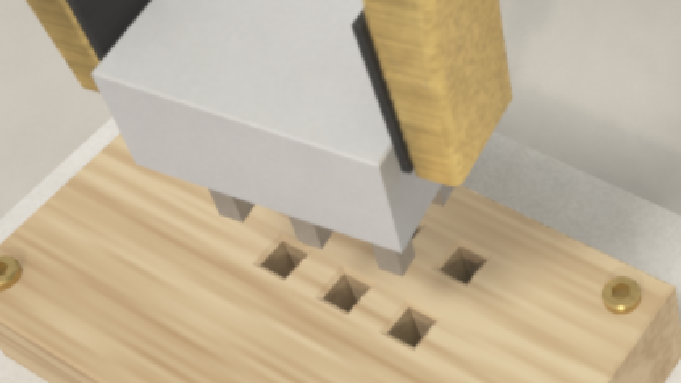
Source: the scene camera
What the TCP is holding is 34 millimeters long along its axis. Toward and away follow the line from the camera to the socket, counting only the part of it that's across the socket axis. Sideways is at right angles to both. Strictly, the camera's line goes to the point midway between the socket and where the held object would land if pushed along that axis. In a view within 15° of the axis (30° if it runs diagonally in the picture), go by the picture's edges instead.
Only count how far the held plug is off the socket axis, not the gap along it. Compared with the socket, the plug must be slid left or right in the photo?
Right
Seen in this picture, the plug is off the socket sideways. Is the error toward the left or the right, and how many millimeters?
Toward the left, 1.1 mm
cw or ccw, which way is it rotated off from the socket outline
ccw
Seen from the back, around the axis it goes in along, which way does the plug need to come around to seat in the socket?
Clockwise
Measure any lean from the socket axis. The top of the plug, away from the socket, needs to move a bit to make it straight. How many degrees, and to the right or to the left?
3.2° to the left
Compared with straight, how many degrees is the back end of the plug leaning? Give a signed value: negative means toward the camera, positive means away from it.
-4.7°
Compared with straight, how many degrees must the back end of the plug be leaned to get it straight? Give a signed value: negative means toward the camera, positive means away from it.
+4.7°
